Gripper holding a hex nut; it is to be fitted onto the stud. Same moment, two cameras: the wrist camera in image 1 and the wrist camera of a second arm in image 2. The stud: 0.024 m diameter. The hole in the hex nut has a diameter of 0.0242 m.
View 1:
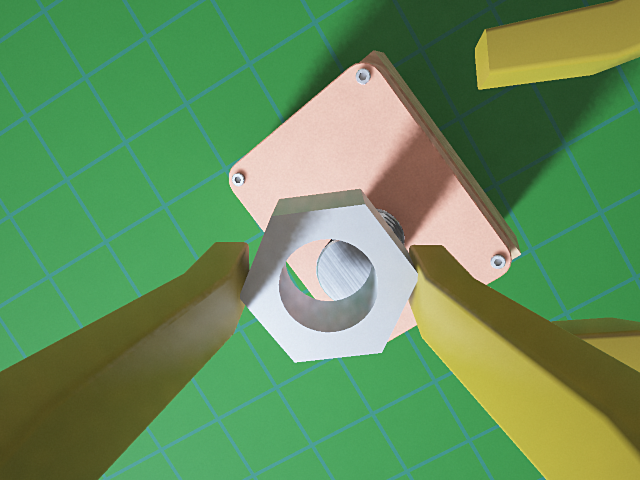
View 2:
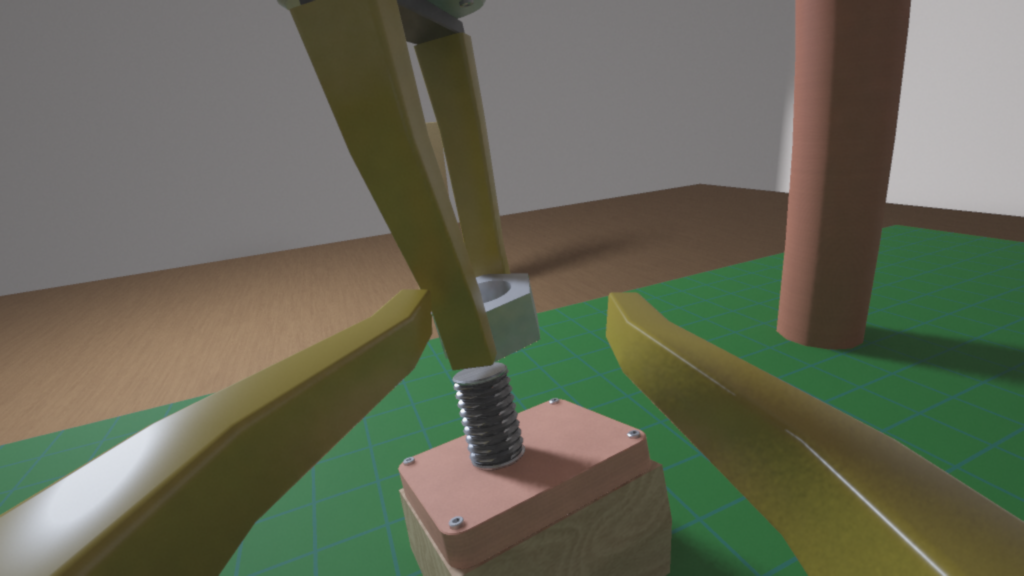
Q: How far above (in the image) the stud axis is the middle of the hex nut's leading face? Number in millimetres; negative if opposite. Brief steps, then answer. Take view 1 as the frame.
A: Leading end at (328, 260), stud at (352, 273)
Gap along the axis ≈ 12.5 mm
Pushed straight on, it lands at (338, 247)
Its miss has a component of 24.8 px up in the image
Scale that way ≈ 3.13 px/mm
Offset = 24.8 / 3.13 = 7.9 mm
So: 7.9
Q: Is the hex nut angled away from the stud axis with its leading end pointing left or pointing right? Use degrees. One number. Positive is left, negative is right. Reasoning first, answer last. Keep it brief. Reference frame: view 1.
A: Leading end at (328, 260)
20 mm back along its center line: (328, 286)
If it were straight, that would be at (308, 286)
The difference has a component of 19.1 px right
At about 3.97 px/mm, that's 19.1 / 3.97 = 4.8 mm
Its rear end leans asin(4.8 / 20) = 14° that way, so its leading end points left
So: 14
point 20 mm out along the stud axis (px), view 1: (337, 298)
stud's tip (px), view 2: (479, 371)
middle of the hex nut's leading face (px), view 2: (493, 336)
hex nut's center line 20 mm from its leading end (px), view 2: (482, 293)
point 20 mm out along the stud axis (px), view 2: (469, 324)
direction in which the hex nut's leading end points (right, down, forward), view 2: [0.22, 0.91, 0.35]
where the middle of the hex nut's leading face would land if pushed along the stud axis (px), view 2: (500, 365)
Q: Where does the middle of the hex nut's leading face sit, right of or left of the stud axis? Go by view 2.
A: right
